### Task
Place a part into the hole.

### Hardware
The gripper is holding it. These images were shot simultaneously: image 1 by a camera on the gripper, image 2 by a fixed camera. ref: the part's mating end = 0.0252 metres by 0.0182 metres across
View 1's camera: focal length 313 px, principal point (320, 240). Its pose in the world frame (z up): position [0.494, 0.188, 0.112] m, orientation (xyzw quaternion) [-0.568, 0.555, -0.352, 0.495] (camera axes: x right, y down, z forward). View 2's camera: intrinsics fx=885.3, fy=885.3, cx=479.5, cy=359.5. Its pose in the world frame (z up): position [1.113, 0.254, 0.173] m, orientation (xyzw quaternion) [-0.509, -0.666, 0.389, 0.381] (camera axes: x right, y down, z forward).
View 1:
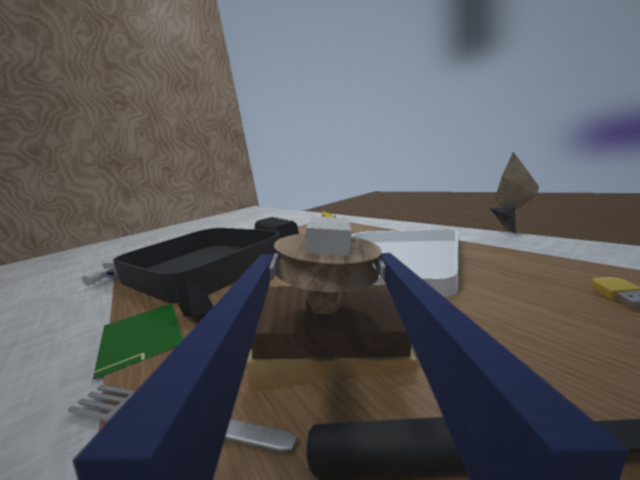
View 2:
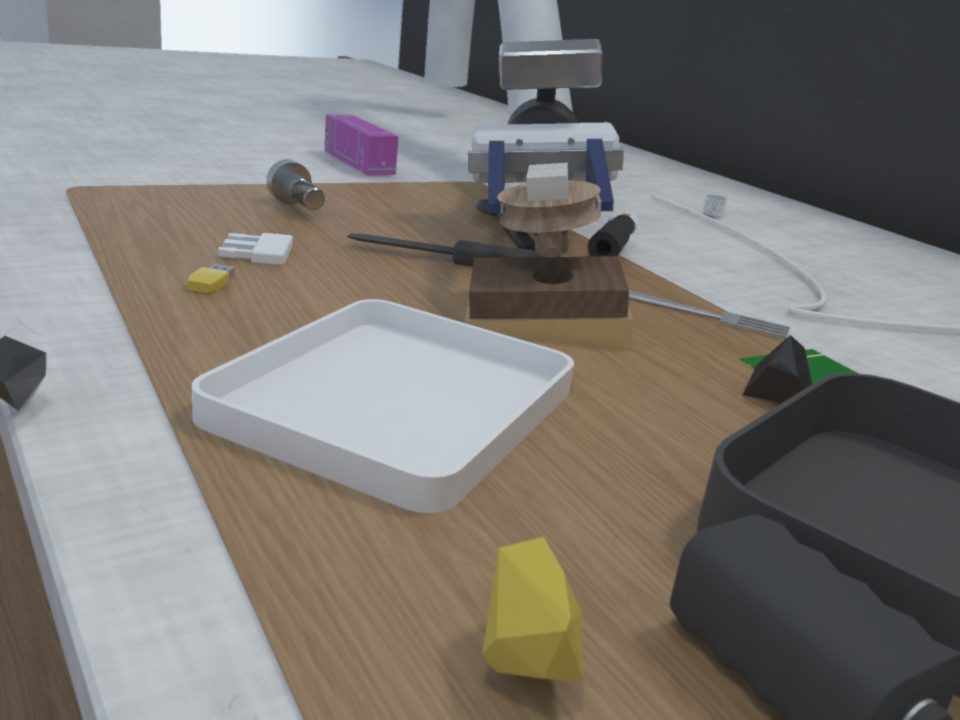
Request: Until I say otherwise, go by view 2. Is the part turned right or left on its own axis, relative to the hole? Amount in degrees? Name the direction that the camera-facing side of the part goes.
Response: left, 3°

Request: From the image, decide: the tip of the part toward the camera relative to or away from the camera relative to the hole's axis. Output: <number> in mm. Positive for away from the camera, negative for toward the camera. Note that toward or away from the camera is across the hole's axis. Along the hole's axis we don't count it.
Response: +18

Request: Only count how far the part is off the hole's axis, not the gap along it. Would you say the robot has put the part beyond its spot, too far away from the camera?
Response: Yes

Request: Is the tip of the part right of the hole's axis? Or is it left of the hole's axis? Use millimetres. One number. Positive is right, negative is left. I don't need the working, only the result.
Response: -1

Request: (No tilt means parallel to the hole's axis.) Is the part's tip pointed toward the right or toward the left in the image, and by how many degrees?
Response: Toward the right, 3°

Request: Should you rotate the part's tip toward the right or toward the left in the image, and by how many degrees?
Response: Toward the left, 3°

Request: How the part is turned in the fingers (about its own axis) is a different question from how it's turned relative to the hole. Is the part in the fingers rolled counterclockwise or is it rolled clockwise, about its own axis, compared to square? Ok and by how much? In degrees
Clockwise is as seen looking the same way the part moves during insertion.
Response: clockwise, 3°

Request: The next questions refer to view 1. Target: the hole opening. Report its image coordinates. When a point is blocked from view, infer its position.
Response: (323, 302)

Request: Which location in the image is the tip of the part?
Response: (324, 302)

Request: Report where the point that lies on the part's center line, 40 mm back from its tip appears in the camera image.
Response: (328, 230)

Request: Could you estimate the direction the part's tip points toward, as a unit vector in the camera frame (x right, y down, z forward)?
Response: [-0.05, 0.97, 0.25]

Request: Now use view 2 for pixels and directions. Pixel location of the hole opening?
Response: (552, 275)

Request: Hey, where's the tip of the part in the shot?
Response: (552, 250)

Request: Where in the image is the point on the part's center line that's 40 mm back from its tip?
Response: (547, 177)

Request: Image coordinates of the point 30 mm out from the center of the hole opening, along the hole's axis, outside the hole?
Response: (553, 220)

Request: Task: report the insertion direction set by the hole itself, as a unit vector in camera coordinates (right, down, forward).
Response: [0.03, 0.92, 0.40]

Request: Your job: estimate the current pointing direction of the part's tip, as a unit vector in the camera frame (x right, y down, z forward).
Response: [0.09, 0.91, 0.41]

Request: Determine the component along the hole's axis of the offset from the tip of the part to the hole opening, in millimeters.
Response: 9 mm

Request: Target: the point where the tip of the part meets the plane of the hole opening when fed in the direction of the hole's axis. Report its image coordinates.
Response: (551, 265)

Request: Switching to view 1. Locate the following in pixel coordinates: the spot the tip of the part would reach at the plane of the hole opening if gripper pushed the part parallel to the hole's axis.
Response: (324, 317)
